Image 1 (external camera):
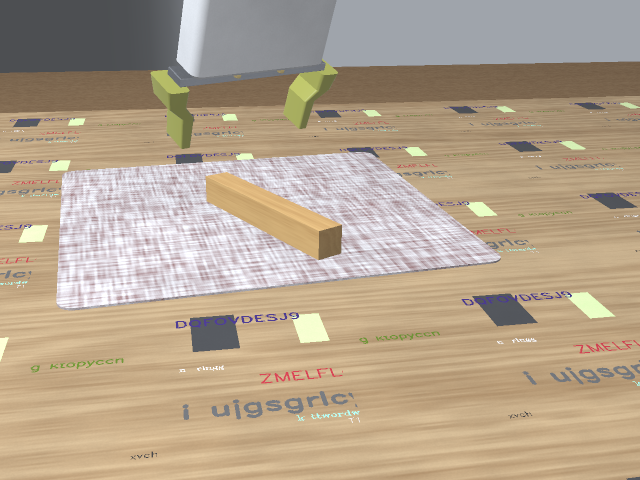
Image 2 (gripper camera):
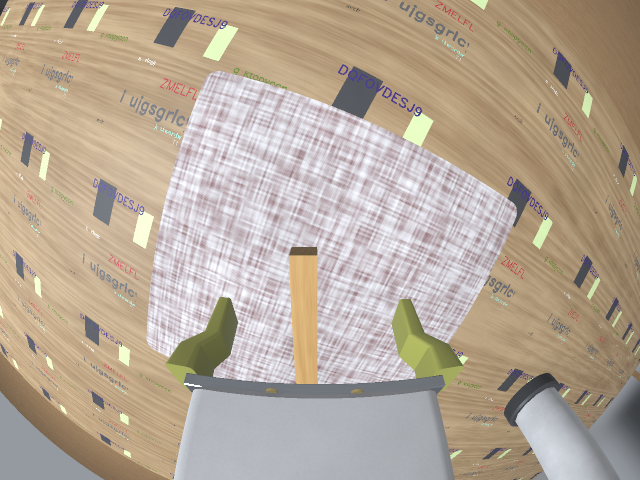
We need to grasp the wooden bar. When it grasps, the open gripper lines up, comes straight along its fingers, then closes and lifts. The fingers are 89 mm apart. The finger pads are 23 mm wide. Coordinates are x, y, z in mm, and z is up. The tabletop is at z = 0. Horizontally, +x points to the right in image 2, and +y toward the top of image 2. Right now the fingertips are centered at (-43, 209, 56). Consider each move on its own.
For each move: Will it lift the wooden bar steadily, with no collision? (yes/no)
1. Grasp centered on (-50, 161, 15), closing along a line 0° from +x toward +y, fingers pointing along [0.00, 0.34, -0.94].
yes
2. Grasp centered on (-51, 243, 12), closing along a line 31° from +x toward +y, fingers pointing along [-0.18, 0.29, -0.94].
no
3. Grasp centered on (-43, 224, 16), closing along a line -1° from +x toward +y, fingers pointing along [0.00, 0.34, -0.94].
yes
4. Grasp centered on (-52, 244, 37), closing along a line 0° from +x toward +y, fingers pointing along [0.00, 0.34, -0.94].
no
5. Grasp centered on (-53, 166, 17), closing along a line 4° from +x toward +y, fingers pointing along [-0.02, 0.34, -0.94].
yes
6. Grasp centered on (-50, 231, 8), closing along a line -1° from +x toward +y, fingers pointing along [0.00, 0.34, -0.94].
yes
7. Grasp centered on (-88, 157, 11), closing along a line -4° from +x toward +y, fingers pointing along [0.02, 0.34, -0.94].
no
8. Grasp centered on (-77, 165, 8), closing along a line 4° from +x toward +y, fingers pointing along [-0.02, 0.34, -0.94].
yes
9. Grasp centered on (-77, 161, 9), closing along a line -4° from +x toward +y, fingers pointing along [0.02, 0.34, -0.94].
yes
